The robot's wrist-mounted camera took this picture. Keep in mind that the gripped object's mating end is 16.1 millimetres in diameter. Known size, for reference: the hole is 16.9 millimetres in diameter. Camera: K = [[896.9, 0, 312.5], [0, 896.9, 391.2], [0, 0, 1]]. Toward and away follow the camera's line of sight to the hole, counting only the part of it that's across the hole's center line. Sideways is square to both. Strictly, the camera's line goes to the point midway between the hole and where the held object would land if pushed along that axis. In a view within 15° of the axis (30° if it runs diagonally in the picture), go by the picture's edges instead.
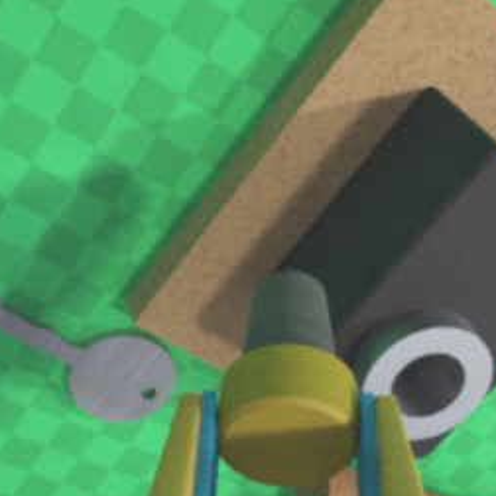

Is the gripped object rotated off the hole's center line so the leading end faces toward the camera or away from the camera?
Toward
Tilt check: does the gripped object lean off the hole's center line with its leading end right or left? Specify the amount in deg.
Right, 17°
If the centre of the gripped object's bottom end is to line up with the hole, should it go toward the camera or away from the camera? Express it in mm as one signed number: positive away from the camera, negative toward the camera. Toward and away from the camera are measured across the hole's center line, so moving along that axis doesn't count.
+39.1
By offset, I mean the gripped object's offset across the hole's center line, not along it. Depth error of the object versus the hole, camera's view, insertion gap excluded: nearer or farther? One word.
nearer
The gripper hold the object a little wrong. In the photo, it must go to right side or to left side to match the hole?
Right side
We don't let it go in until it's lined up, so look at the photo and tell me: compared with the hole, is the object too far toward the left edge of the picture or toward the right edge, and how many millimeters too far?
Toward the left edge, 15.5 mm
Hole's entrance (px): (428, 386)
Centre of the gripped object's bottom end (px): (289, 298)
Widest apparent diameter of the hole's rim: 80 px
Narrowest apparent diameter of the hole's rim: 58 px
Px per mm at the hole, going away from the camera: 3.5
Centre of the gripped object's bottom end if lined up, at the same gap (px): (435, 397)
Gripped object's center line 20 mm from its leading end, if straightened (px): (318, 360)
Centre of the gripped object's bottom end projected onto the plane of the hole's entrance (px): (284, 286)
